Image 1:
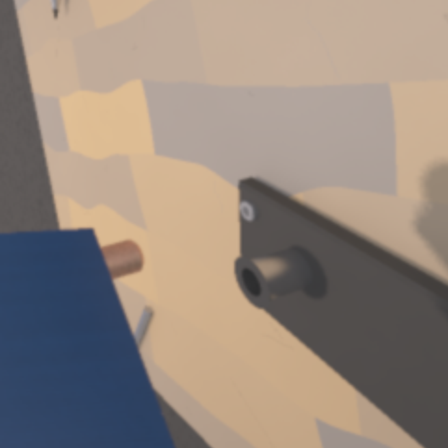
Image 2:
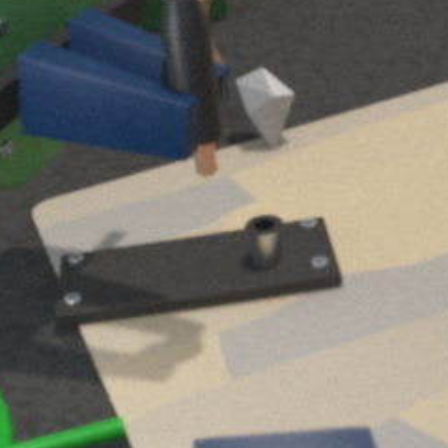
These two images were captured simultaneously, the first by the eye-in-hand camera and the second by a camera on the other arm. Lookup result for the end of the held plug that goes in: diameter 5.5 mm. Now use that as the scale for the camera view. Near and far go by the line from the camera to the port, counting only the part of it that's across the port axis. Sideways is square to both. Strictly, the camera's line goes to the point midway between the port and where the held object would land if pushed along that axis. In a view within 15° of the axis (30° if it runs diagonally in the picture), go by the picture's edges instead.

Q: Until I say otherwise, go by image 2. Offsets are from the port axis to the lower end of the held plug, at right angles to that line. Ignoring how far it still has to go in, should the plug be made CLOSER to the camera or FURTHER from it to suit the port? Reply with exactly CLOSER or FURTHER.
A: FURTHER

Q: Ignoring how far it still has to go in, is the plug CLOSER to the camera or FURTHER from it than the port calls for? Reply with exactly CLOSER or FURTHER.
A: CLOSER

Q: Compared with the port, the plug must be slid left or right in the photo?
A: Right

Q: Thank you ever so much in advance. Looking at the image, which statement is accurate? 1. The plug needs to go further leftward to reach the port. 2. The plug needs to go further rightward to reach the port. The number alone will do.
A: 2
